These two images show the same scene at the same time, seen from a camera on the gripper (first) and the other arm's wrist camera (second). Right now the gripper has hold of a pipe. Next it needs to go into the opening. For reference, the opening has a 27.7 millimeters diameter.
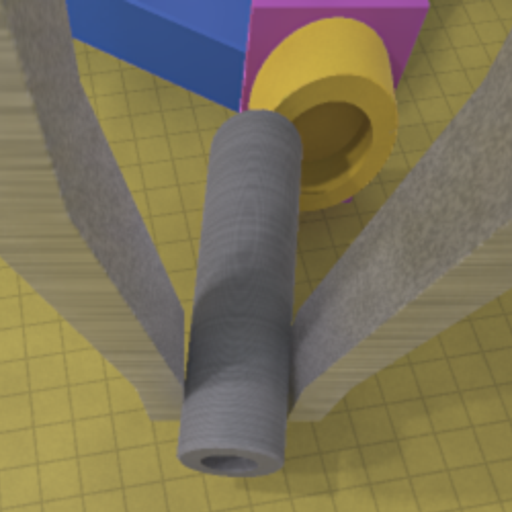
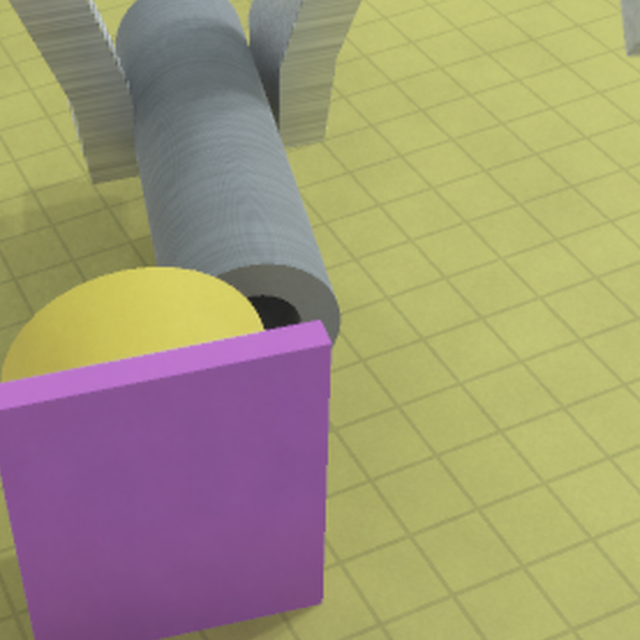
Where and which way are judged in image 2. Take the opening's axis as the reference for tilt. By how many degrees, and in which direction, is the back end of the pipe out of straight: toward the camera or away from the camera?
4°, away from the camera
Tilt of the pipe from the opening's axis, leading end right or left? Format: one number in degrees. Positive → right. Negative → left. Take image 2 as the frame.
-5
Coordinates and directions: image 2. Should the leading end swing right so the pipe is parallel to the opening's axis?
yes
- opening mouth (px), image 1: [321, 152]
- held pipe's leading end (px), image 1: [255, 156]
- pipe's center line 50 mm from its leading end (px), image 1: [242, 310]
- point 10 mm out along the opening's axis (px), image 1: [324, 179]
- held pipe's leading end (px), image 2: [256, 331]
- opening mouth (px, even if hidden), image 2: [134, 369]
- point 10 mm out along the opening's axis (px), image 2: [121, 324]
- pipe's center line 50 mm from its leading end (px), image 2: [208, 151]
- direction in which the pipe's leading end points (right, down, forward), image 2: [0.09, 0.62, -0.78]
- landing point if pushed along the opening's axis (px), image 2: [259, 340]
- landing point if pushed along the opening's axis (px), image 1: [254, 150]
